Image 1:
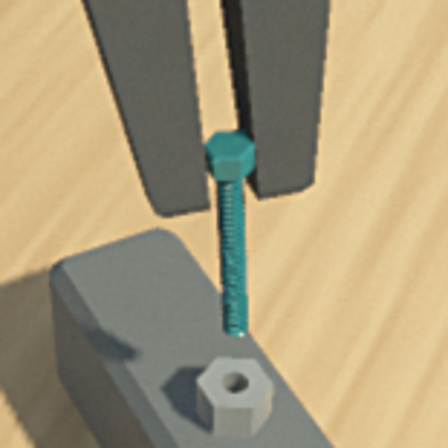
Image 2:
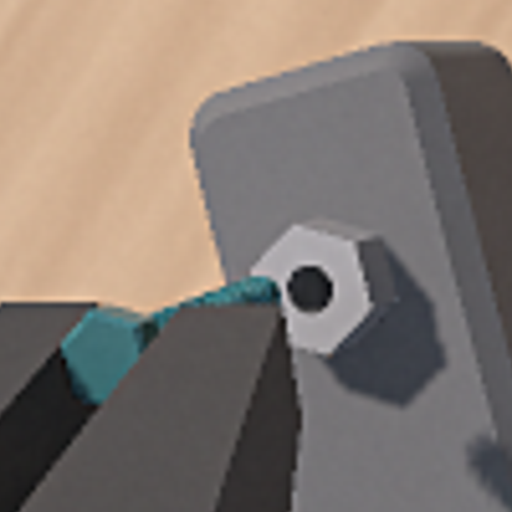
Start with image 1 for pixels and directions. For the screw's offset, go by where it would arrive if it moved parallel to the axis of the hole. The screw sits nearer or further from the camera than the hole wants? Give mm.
Nearer, 0.6 mm.

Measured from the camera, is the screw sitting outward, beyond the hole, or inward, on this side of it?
Inward

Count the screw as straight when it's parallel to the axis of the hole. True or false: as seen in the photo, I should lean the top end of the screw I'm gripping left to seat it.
False

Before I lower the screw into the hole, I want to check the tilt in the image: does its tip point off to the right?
Yes
